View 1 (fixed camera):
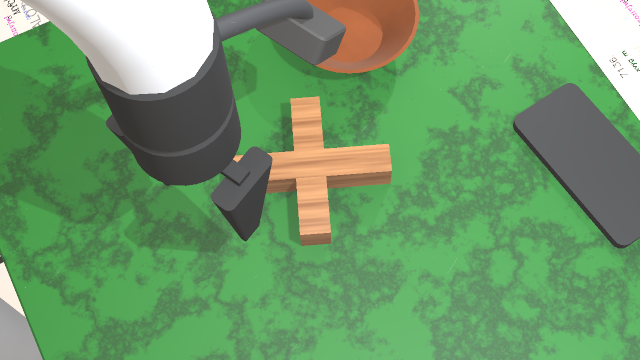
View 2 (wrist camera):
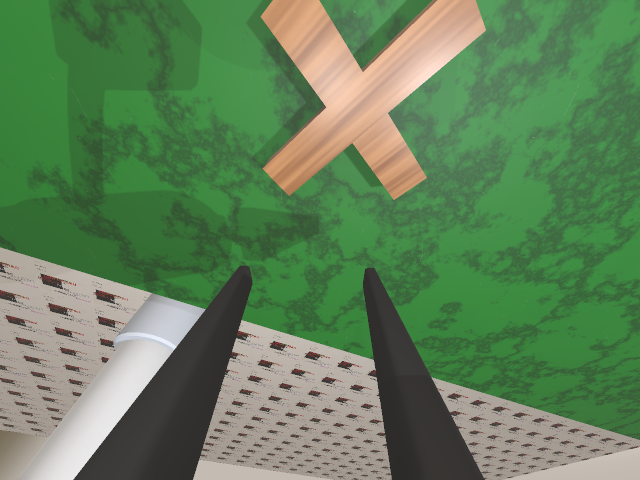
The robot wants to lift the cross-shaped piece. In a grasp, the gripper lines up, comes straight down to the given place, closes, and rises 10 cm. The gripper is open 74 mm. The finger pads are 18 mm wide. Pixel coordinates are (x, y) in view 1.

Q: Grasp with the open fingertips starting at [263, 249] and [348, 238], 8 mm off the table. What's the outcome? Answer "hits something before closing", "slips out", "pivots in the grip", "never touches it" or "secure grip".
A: secure grip
